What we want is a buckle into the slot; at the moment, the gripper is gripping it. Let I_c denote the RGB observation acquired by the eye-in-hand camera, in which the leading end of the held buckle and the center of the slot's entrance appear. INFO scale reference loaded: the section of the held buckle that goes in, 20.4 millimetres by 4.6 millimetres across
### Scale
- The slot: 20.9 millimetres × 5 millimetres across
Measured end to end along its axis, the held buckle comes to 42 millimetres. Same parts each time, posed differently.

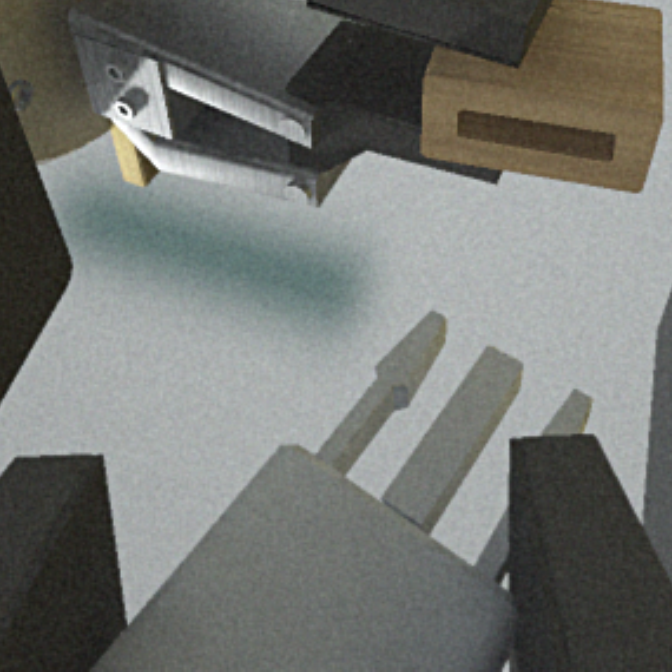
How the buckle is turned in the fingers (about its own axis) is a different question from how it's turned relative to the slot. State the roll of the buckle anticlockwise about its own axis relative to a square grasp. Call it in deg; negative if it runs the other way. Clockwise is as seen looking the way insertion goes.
-1.0
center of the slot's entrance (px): (535, 135)
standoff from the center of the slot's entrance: 33.0 mm

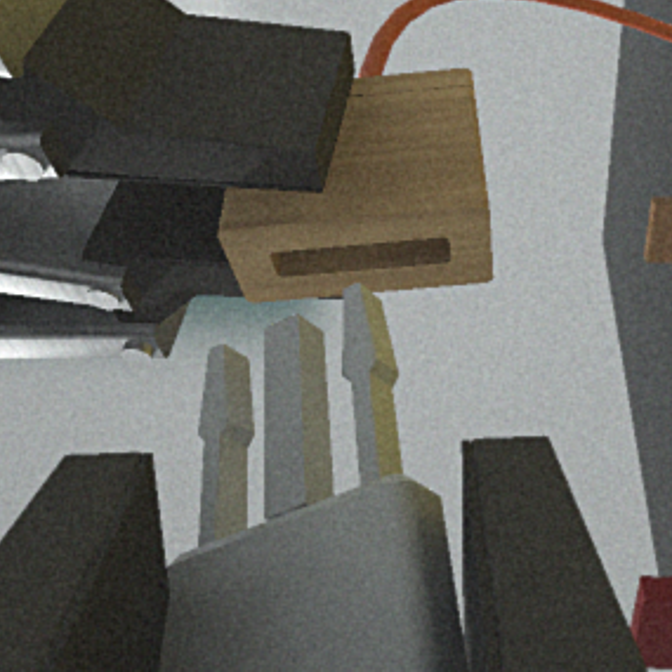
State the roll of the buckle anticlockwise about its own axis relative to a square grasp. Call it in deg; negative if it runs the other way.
+28.2
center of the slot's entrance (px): (361, 257)
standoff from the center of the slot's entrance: 11.3 mm

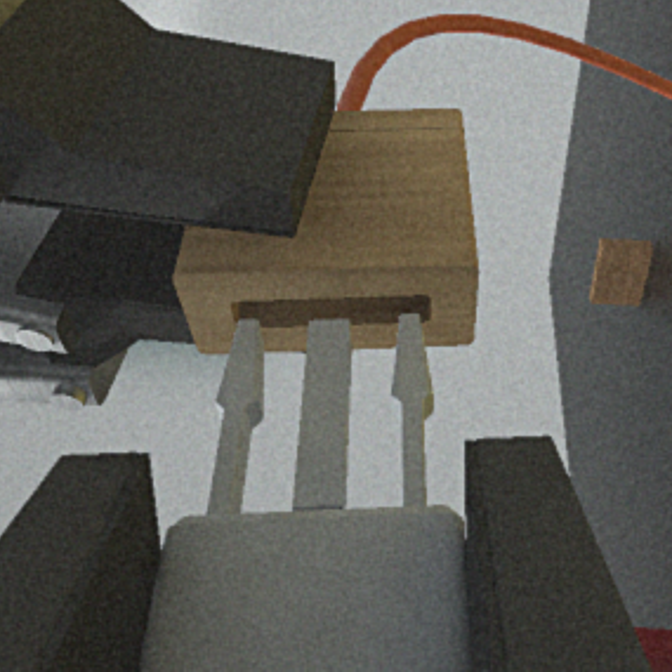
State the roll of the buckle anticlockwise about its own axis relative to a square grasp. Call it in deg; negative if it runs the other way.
0.0
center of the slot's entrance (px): (332, 312)
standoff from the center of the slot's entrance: 2.0 mm

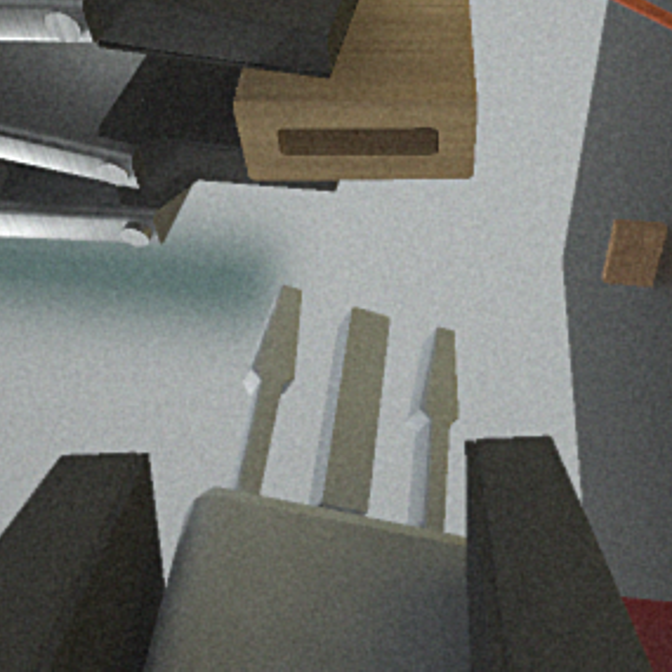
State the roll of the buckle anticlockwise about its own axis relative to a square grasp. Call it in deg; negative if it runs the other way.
-22.4
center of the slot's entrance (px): (358, 142)
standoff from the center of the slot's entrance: 27.8 mm

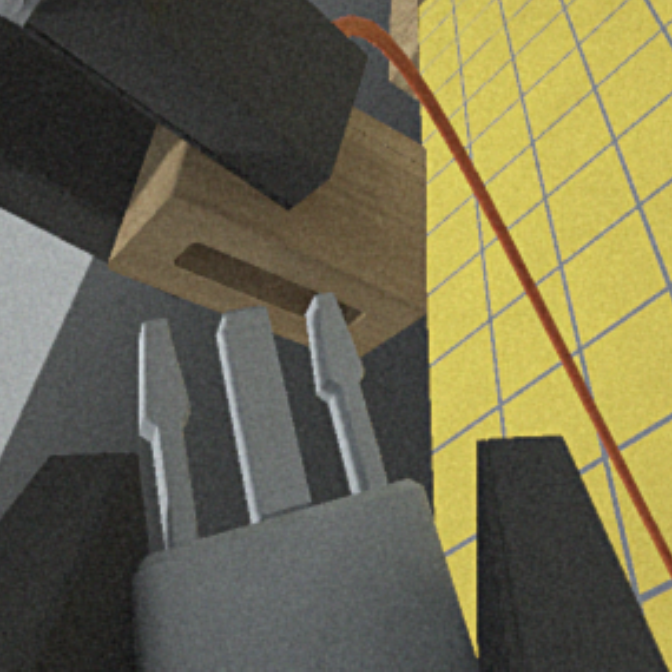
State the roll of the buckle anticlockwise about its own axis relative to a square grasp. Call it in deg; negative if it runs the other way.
-20.7
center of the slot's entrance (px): (273, 289)
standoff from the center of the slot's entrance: 4.5 mm
